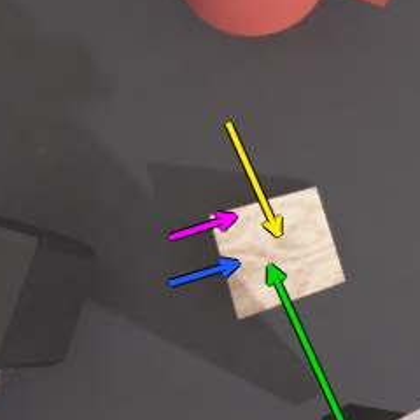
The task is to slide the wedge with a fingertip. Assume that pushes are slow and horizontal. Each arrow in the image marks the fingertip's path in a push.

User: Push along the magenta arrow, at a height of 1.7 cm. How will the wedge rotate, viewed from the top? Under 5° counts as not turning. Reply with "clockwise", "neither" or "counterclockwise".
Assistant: clockwise
